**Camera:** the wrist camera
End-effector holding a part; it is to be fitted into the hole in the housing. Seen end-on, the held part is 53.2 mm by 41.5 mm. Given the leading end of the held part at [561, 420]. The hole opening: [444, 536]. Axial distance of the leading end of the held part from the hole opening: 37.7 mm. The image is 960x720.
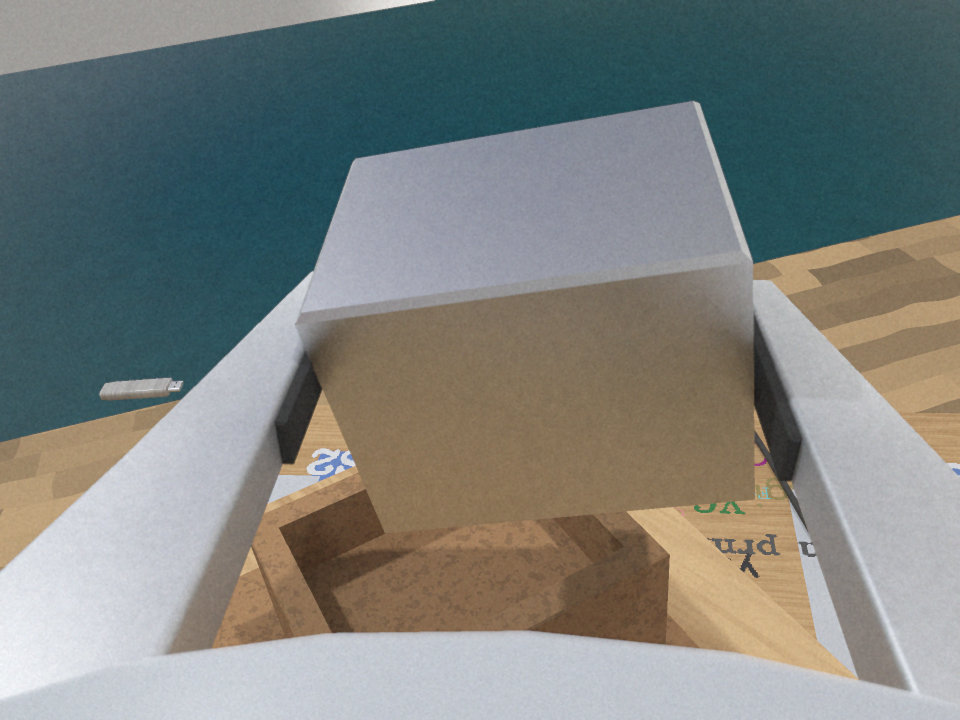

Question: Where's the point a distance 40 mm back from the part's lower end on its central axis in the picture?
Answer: [517, 207]

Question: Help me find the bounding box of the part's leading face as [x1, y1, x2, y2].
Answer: [394, 325, 746, 531]

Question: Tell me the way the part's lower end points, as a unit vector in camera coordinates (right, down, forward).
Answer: [0.20, 0.75, 0.62]

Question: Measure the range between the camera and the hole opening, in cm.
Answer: 17.6 cm

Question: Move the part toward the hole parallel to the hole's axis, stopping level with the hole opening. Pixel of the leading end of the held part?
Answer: [570, 573]

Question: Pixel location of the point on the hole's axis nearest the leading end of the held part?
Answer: [418, 389]

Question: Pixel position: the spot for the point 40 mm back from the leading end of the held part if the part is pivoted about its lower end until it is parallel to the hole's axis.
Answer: [548, 194]

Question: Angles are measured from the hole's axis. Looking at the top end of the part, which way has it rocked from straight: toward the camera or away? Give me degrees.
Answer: Toward the camera, 3°

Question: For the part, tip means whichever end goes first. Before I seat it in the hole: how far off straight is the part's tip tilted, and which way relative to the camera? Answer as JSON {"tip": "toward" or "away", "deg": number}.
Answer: {"tip": "away", "deg": 3}

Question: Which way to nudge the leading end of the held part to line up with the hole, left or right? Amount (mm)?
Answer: left, 23.3 mm

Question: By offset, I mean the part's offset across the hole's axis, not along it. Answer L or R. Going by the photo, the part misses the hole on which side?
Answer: R

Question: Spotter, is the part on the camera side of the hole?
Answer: Yes

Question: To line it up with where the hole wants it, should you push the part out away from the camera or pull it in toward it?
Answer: Push out

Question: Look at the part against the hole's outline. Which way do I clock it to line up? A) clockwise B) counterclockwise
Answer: B

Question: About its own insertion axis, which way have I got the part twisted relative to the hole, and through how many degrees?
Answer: Clockwise, through 33 degrees.

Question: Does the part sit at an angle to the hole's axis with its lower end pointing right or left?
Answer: right

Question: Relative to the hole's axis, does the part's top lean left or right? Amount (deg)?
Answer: left, 6°
